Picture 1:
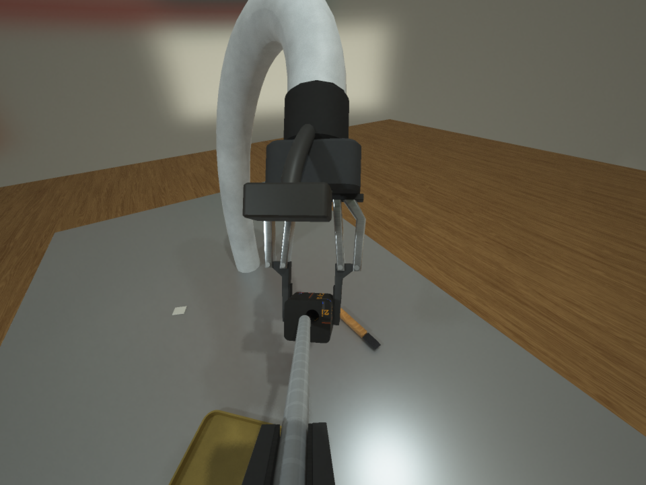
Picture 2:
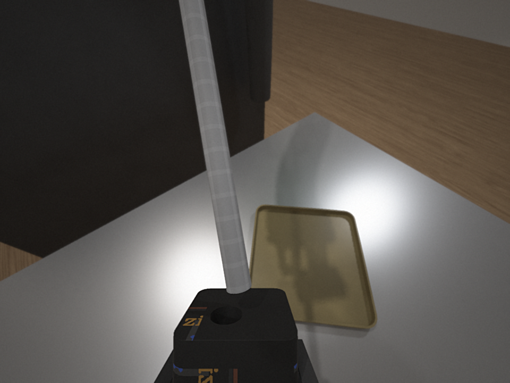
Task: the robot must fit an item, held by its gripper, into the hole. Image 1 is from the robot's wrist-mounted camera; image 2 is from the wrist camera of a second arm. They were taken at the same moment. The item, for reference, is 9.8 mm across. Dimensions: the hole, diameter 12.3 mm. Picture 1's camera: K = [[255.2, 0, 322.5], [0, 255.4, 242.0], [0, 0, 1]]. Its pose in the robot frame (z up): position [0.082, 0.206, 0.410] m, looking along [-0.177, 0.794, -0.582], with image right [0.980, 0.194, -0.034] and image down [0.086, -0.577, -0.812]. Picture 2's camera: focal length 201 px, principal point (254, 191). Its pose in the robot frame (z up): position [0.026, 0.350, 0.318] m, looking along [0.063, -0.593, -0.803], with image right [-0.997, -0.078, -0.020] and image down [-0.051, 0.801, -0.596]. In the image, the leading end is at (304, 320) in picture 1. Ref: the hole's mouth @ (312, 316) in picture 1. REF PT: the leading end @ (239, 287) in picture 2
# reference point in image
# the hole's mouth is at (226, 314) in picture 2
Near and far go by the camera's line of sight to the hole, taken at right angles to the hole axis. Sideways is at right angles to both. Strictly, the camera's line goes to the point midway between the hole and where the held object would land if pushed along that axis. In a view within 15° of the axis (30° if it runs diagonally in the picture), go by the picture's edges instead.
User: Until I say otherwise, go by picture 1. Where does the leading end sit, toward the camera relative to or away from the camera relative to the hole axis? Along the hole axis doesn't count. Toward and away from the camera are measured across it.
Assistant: Away
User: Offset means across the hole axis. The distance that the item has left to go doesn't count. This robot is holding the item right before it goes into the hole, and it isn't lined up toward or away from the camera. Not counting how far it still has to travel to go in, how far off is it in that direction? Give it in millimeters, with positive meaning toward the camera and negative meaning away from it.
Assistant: -3.1 mm
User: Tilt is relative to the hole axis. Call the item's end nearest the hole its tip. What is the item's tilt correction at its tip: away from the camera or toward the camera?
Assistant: The tip needs 5° toward the camera.
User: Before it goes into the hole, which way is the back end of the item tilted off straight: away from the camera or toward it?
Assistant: The back end is tilted 5° toward the camera.
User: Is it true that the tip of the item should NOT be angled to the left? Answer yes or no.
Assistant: yes
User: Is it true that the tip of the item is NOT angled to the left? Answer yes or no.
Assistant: no
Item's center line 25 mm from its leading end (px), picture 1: (303, 331)
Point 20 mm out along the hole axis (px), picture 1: (307, 324)
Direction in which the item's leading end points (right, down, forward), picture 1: [-0.04, -0.02, 1.00]
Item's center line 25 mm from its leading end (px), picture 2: (228, 223)
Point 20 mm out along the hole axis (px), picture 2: (226, 261)
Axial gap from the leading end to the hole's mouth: 9.8 mm
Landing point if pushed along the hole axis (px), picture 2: (239, 313)
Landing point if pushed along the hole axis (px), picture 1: (306, 317)
